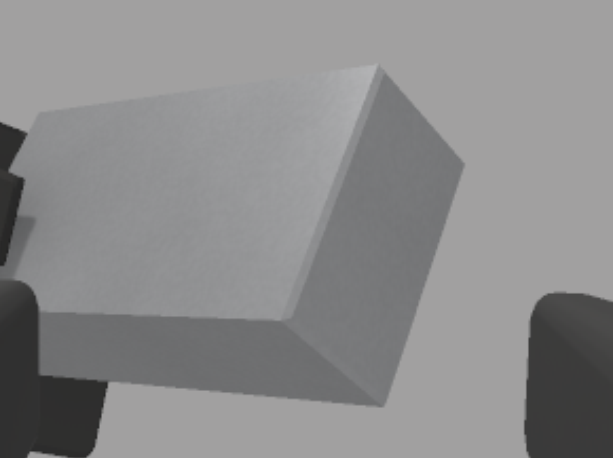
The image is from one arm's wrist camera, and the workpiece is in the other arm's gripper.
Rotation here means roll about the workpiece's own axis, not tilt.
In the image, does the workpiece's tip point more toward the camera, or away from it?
Toward

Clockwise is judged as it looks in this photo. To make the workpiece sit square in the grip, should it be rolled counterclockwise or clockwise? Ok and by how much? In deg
Counterclockwise, 16 degrees

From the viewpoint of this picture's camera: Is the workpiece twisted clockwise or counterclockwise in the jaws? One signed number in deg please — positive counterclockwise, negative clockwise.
-16
